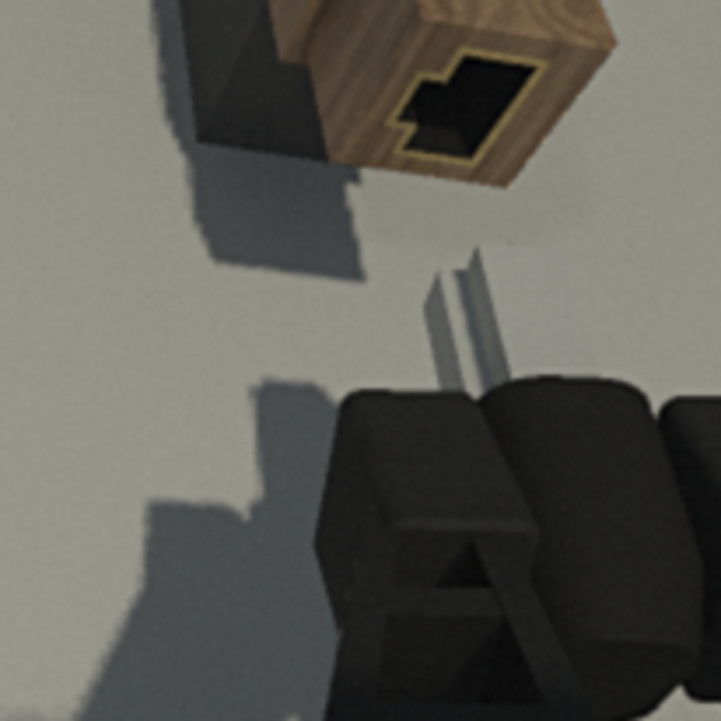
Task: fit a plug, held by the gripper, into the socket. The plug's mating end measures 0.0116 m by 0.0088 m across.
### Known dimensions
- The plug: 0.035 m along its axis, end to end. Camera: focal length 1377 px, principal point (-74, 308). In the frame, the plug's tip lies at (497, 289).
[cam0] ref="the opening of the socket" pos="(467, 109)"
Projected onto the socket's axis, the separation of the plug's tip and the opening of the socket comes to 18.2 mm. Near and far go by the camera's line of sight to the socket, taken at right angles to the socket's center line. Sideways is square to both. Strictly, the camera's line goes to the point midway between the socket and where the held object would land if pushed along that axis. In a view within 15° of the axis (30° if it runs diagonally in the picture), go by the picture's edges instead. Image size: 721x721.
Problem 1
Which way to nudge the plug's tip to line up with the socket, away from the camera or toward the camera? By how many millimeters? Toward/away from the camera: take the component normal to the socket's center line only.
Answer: Toward, 2.3 mm
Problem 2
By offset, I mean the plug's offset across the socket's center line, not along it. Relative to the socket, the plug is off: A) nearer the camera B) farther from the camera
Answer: B
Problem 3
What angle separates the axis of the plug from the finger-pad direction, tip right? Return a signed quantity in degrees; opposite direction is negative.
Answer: +1
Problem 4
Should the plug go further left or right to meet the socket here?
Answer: right
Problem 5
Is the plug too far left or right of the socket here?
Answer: left
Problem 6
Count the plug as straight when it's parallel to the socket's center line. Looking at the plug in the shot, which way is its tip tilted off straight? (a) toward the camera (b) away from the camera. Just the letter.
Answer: b
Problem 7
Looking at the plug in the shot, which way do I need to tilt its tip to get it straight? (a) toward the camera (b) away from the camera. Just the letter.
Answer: a
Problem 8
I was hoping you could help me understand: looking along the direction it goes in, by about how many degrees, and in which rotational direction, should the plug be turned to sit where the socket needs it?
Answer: 12° clockwise
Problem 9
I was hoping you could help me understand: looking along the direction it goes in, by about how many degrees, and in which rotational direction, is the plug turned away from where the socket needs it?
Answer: 12° counterclockwise
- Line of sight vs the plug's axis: 52 degrees
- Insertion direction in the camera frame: [0.03, -0.79, 0.61]
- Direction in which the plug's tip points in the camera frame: [0.06, -0.77, 0.63]
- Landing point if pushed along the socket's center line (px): (452, 132)
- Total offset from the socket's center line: 3.0 mm
